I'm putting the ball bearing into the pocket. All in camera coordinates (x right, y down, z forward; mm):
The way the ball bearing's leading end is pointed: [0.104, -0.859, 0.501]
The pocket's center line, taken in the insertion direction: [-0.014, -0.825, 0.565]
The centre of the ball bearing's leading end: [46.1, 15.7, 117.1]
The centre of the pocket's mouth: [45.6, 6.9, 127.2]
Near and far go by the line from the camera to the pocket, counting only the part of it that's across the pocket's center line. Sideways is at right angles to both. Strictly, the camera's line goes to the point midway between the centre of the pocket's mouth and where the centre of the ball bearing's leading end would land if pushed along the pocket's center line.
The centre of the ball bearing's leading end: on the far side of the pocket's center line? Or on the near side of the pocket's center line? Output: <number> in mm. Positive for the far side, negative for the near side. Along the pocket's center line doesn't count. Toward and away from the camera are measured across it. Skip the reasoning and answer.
-3
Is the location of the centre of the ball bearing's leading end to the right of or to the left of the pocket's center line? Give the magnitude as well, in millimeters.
2 mm right
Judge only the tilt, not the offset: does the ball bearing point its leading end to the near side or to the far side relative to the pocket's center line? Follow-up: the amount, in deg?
1° to the near side
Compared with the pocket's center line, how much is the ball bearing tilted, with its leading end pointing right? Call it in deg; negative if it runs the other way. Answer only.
8
